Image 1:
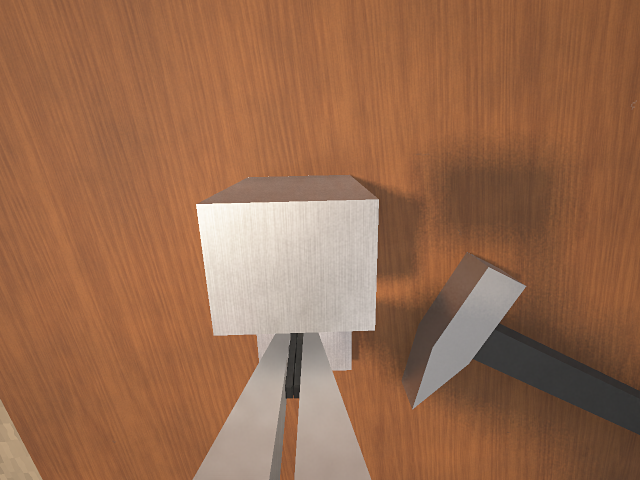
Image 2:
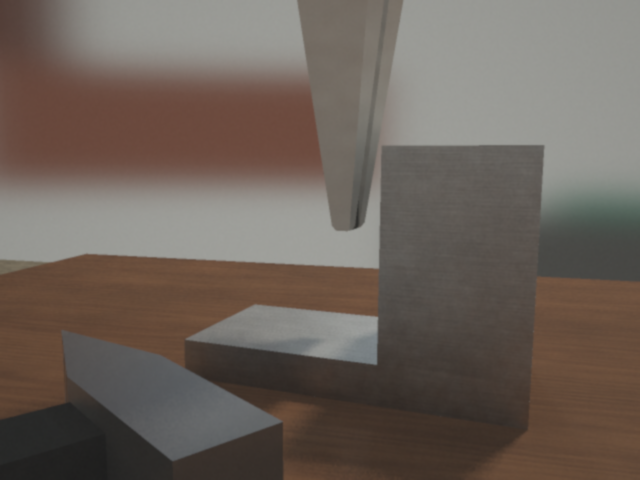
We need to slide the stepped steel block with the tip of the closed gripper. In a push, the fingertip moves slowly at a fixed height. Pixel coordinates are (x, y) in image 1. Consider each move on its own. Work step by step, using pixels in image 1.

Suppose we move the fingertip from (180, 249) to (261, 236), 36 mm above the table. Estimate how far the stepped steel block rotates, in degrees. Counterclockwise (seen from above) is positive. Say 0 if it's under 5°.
Center of mass: (298, 256)
Looking along the push, its line passes 13 mm left of the center of mass.
Pushing on the left turns it clockwise.
Answer: -10

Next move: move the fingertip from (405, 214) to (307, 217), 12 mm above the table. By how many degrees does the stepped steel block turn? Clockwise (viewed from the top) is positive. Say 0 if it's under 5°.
Center of mass: (298, 256)
Looking along the push, its line passes 13 mm right of the center of mass.
Pushing on the right turns it counterclockwise.
Answer: -15

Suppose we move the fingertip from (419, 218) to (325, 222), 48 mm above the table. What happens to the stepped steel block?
Center of mass: (298, 256)
Looking along the push, its line passes 19 mm right of the center of mass.
Pushing on the right turns it counterclockwise.
Answer: It slides, and turns counterclockwise by about 20° (seen from above).

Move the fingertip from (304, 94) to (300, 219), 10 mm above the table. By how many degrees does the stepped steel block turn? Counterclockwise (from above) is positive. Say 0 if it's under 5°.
Center of mass: (298, 256)
The line of the push goes through the center of mass.
That leaves almost no lever to turn it.
Answer: 0

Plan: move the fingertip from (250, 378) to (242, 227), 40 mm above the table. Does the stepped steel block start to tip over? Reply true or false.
Center of mass: (298, 256)
The push is 40 mm up, and the edge of the base is 33 mm past the center of mass.
Tipping takes table friction over about 0.8, and most tables have less.
Answer: false

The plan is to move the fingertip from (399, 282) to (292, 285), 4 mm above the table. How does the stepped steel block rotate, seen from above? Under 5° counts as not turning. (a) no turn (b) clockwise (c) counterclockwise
Center of mass: (298, 256)
Looking along the push, its line passes 26 mm left of the center of mass.
Pushing on the left turns it clockwise.
Answer: b
